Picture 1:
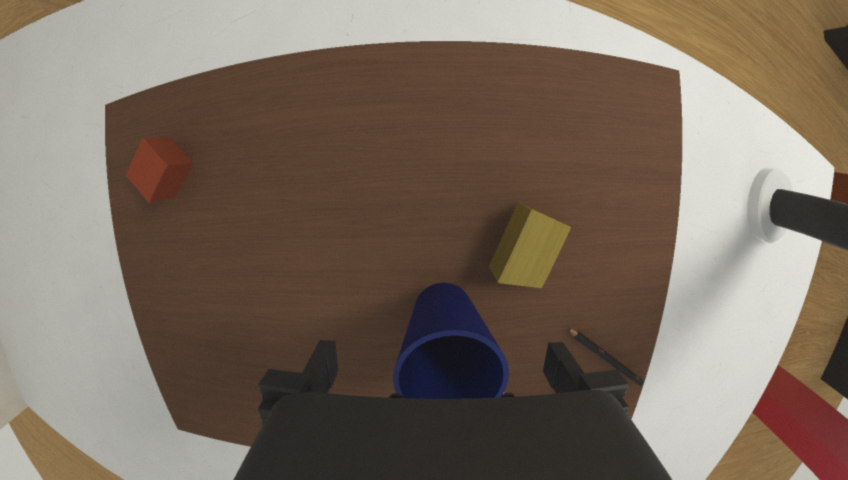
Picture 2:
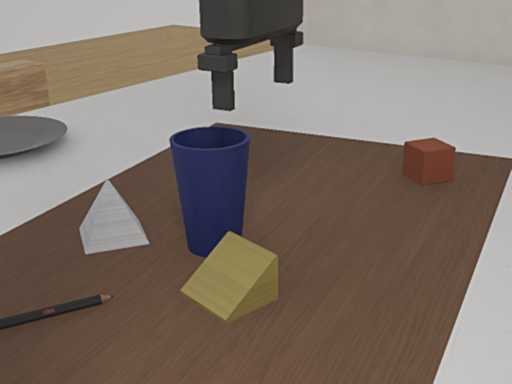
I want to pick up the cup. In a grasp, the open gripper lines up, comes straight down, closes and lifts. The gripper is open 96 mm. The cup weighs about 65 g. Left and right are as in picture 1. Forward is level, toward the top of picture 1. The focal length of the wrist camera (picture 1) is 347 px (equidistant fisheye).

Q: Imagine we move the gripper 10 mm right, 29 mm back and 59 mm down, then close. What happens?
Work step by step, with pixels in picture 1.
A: Open fingertips: (377, 345) and (525, 345)
Their height above the table: 85 mm
Way in: clear.
The fingers overlap it by 19 mm from their tips.
Width at the pads: 67 mm
Once gripped, the pads press on it about 10° from head-on.
Weight: about 65 g
Center of mass: (446, 337), 13 mm horizontally from the middle of where it's gripped
The pads can hold that.
Answer: It's held firmly, and lifts cleanly.

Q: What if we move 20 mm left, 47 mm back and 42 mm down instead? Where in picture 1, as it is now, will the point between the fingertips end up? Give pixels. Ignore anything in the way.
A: (405, 385)

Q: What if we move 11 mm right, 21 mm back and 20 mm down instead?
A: (460, 371)

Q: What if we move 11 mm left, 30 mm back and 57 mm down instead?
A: (420, 350)

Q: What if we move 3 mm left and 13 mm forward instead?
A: (437, 334)

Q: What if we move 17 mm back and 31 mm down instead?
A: (439, 355)

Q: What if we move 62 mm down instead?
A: (438, 304)

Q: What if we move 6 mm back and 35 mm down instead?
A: (439, 333)
